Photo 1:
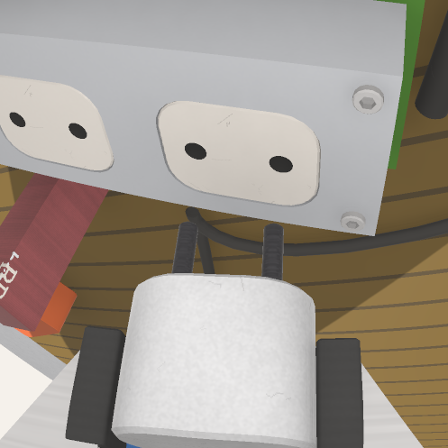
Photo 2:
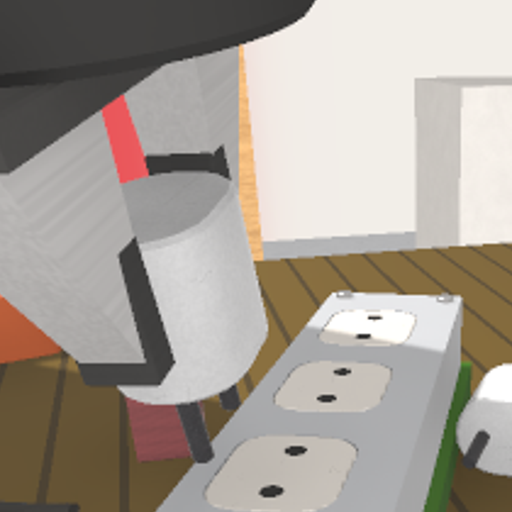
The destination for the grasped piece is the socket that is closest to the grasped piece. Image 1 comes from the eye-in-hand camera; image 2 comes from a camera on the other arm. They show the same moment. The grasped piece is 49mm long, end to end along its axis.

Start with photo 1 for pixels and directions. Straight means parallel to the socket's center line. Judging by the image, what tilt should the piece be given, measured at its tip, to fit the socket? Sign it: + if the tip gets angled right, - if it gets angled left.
11°

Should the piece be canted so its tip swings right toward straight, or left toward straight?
Right

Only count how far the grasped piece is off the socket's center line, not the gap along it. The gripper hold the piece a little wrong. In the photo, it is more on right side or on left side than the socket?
Right side

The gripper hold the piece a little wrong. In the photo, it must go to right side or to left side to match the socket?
Left side

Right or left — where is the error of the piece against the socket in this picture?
Right

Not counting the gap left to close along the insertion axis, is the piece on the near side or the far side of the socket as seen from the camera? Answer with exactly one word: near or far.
far

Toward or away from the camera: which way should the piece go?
Toward the camera

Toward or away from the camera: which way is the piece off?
Away from the camera
